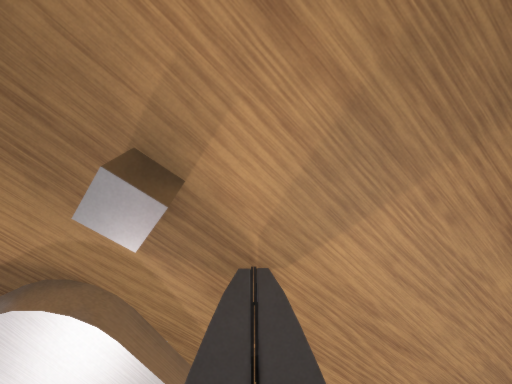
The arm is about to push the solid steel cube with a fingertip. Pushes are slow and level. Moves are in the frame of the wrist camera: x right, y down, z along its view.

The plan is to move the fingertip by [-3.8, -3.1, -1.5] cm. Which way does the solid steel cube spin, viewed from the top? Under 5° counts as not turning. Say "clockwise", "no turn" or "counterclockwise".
clockwise

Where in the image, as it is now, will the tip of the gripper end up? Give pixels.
[153, 212]
